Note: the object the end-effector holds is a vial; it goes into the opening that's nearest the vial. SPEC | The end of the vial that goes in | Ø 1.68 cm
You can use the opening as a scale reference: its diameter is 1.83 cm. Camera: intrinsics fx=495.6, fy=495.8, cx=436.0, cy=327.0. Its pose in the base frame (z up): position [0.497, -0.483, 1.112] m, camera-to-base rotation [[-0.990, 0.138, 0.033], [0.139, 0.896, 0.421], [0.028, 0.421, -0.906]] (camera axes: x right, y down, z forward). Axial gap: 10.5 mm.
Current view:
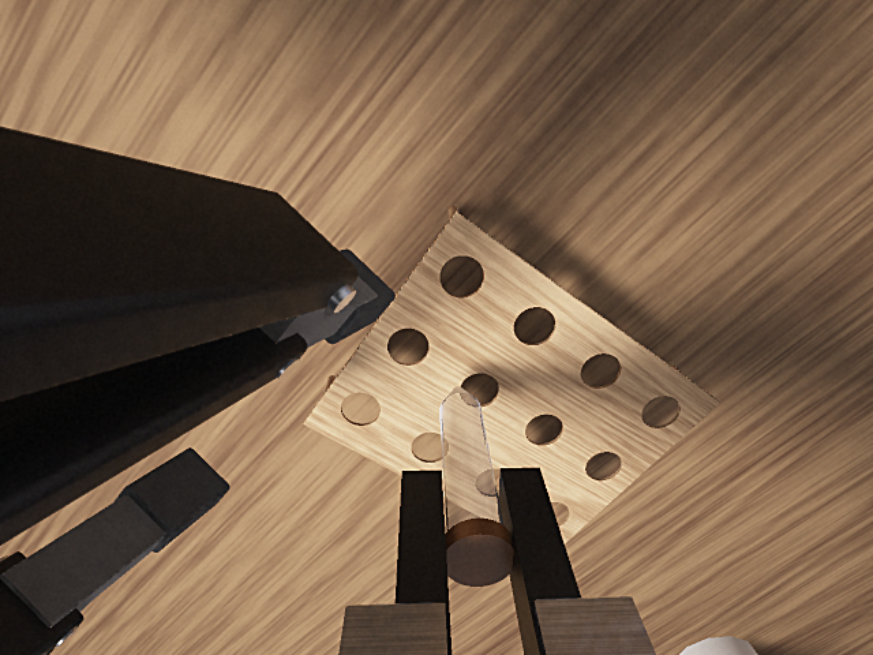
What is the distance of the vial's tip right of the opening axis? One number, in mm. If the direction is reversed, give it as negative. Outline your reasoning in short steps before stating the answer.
Tip at x=457, y=390, opening at x=479, y=390
Gap along the axis ≈ 10.5 mm
Pushed straight in, it lands at x=456, y=377
Its miss has a component of 20.8 px left
Scale that way ≈ 2.21 px/mm
Offset = 20.8 / 2.21 = 9.4 mm
Answer: -9.4

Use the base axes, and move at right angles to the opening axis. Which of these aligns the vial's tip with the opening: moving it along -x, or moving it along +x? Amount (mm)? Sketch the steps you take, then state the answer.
Move right ≈ 9.4 mm, along [-1.00, -0.03, 0.00]
Move farther from the camera ≈ 8.6 mm, along [-0.03, 1.00, 0.00]
x: 9.4 × -1.0 + 8.6 × -0.03 = -9.7 mm
Answer: -x, 9.7 mm

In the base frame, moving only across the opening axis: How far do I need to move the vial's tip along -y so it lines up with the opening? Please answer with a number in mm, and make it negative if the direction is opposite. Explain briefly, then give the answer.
Move right ≈ 9.4 mm, along [-1.00, -0.03, 0.00]
Move farther from the camera ≈ 8.6 mm, along [-0.03, 1.00, 0.00]
y: 9.4 × -0.03 + 8.6 × 1.0 = 8.3 mm
Answer: -8.3

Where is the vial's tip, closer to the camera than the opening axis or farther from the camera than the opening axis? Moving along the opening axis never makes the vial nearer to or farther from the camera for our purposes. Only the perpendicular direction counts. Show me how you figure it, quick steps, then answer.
Tip at x=457, y=390, opening at x=479, y=390
Gap along the axis ≈ 10.5 mm
Pushed straight in, it lands at x=456, y=377
Its miss has a component of 16.2 px closer to the camera
Scale that way ≈ 1.89 px/mm
Offset = 16.2 / 1.89 = 8.6 mm
Answer: closer

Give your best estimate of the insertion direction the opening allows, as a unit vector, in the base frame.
[0.00, 0.00, -1.00]

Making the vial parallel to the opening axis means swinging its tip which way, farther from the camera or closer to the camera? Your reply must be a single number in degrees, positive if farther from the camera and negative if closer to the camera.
0

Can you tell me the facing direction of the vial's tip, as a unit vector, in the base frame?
[0.00, 0.00, -1.00]

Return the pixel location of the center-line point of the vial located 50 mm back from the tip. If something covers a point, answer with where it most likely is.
x=467, y=469

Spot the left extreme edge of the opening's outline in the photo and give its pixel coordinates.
x=459, y=393

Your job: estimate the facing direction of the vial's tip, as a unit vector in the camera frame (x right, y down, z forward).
[-0.03, -0.42, 0.91]

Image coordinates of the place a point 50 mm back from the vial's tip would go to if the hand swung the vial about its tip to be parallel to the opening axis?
x=467, y=469

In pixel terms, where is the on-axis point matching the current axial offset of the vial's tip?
x=482, y=403
